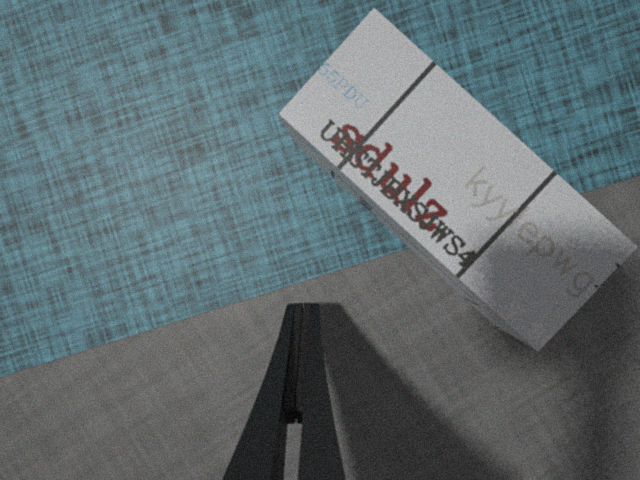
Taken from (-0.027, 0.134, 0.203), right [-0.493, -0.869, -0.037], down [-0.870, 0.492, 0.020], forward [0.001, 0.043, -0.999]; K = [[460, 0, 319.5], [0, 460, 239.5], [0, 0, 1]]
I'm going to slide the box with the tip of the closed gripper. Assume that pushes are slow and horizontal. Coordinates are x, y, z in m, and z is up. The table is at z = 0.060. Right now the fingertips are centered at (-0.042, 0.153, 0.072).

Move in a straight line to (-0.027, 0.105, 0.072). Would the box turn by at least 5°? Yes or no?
Yes

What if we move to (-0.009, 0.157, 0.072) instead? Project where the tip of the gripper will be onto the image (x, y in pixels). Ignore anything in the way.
(234, 218)

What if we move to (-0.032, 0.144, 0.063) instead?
(316, 261)

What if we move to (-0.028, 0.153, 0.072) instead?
(280, 267)
